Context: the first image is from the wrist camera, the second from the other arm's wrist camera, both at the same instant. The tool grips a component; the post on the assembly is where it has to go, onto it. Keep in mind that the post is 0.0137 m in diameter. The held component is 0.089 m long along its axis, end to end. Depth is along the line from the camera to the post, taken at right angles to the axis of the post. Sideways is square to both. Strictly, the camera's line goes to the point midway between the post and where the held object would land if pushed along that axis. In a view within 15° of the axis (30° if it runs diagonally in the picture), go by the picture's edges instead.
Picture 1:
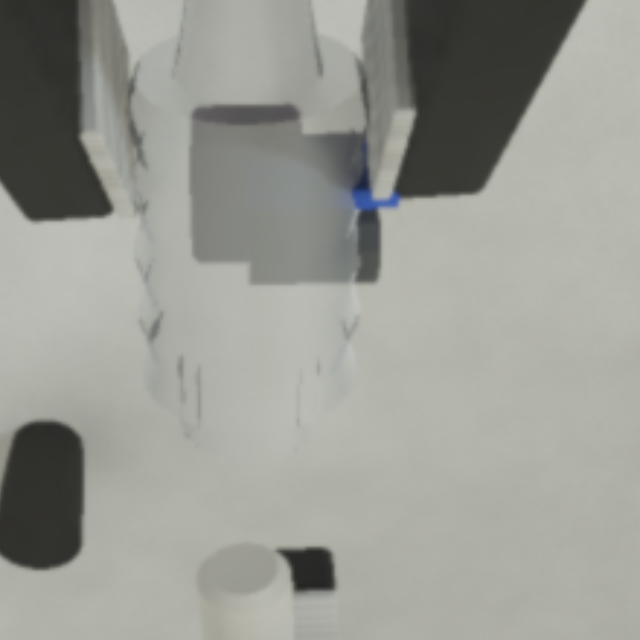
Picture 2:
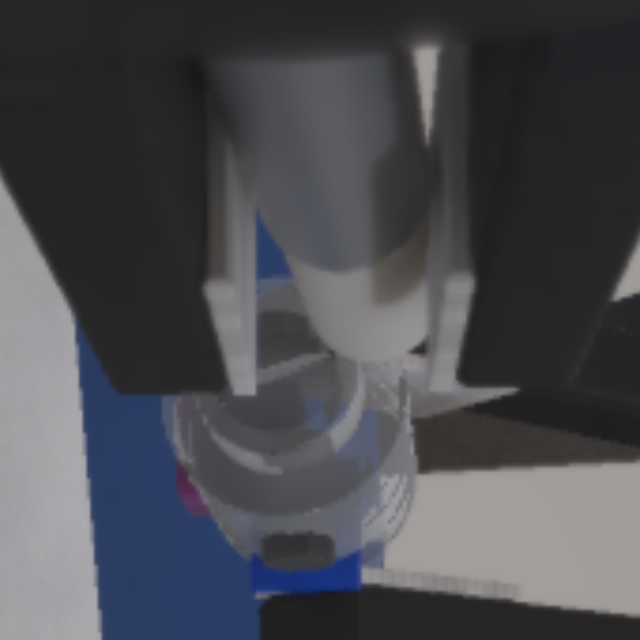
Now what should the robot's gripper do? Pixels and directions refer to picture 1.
Tilt the component's tail end 3° left, pivoting on its leading end. Move the component 2.4 mm left and 12.8 mm towards the camera. Then push it straight on.
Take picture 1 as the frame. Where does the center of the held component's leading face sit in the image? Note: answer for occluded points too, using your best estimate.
(248, 417)
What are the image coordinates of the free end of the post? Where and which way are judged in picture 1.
(243, 568)
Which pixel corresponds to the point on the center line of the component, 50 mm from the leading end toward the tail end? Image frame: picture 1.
(247, 86)
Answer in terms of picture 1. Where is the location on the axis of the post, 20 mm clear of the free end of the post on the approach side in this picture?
(234, 465)
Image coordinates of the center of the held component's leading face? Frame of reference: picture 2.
(274, 370)
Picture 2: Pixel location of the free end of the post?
(375, 301)
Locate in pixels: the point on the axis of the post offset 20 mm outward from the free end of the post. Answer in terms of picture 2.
(389, 354)
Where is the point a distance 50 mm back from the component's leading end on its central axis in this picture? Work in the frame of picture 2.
(313, 481)
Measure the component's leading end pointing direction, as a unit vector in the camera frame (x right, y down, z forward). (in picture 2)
[-0.14, -0.12, -0.98]
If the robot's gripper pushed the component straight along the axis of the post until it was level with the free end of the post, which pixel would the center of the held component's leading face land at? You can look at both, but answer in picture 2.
(251, 327)
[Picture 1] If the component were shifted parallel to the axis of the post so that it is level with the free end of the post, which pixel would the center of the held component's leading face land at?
(254, 505)
